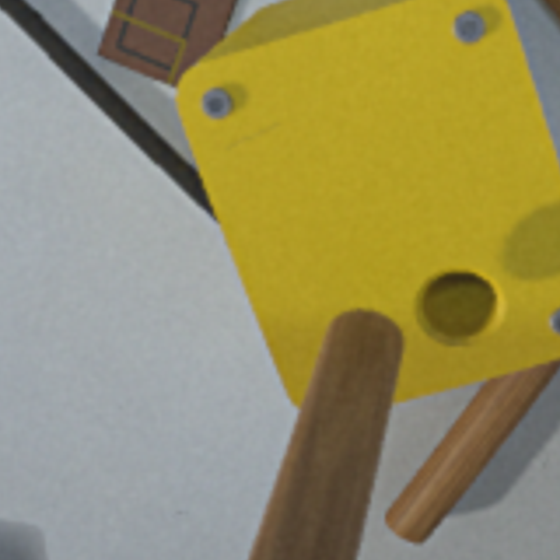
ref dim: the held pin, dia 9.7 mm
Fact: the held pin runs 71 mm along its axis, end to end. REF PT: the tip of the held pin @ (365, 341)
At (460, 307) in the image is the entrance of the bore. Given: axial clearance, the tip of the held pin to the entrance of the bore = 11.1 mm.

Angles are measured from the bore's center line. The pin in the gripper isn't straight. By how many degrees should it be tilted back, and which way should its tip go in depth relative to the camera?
9°, tip away from the camera

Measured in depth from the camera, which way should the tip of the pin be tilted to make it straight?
Away from the camera

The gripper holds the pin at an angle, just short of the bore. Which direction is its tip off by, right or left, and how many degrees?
Right, 4 degrees

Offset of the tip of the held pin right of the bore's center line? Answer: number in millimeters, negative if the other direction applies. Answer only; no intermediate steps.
-12
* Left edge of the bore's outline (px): (421, 305)
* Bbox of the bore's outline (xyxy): [421, 273, 498, 340]
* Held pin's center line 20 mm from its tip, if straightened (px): (351, 420)
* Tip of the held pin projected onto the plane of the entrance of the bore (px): (371, 305)
